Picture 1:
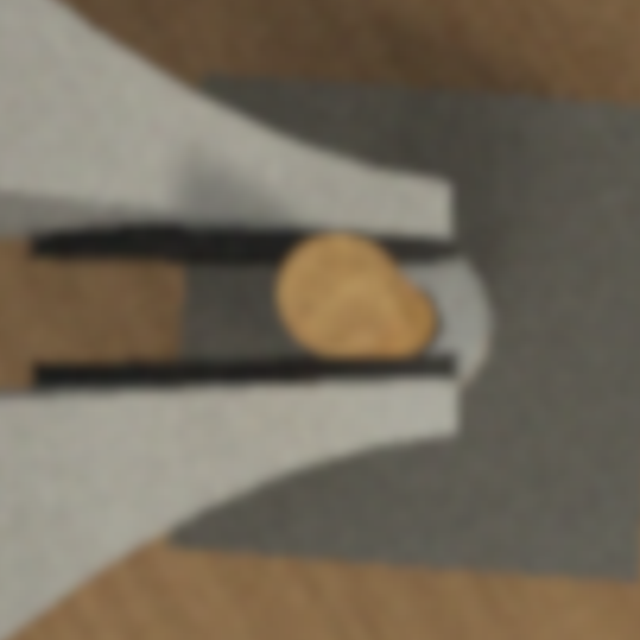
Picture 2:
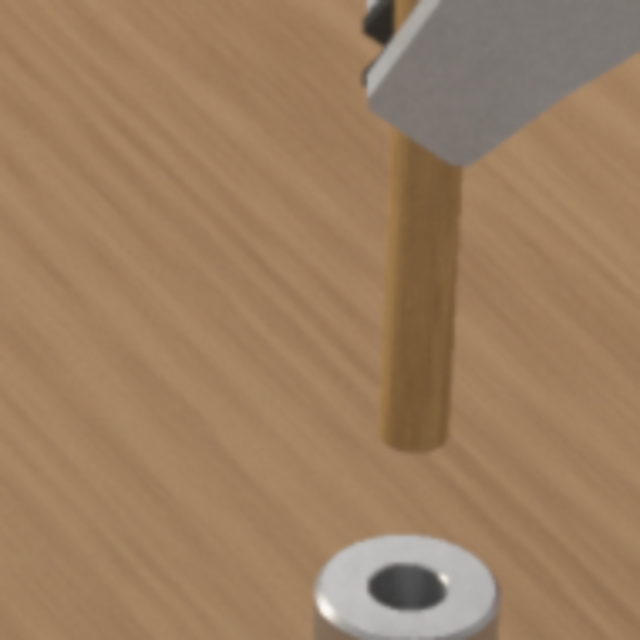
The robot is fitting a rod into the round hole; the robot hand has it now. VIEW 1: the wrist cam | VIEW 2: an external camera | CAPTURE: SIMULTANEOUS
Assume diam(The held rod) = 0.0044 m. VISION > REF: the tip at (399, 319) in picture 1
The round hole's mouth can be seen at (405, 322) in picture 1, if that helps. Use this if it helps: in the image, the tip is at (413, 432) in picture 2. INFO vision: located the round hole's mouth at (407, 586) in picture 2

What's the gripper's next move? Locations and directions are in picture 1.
It's lined up and straight, so guide it straight in.
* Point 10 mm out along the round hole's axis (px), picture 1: (399, 319)
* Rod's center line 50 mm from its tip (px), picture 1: (344, 297)
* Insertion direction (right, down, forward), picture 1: [-0.11, 0.01, 0.99]
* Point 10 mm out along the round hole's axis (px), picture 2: (413, 457)
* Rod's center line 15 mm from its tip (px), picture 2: (423, 232)
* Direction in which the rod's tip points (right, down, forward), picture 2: [0.04, 0.83, 0.56]
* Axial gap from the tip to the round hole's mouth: 12 mm
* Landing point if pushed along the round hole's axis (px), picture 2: (406, 586)
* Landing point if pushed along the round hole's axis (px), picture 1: (406, 322)
